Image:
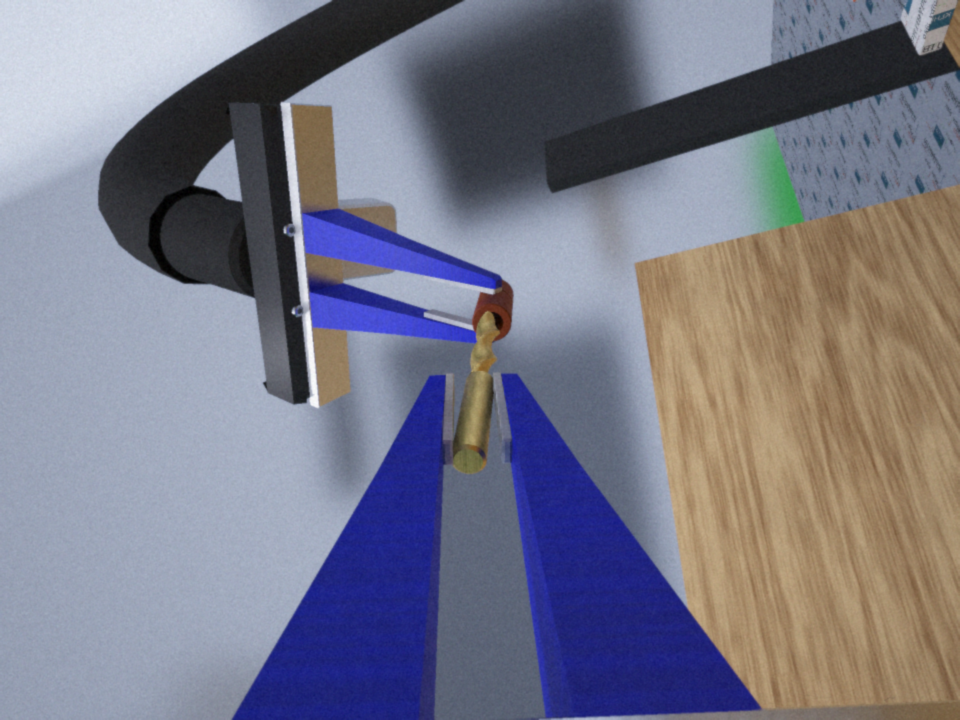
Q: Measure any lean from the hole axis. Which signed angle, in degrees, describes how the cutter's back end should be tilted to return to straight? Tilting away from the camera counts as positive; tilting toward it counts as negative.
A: -4°

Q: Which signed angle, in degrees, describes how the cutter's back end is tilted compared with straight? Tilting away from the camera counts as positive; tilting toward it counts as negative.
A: +4°

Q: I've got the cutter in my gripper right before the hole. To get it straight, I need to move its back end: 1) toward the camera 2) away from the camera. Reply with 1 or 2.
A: 1

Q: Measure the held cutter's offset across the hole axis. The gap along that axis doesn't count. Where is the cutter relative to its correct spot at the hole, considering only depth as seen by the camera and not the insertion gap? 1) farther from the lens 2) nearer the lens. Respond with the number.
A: 2
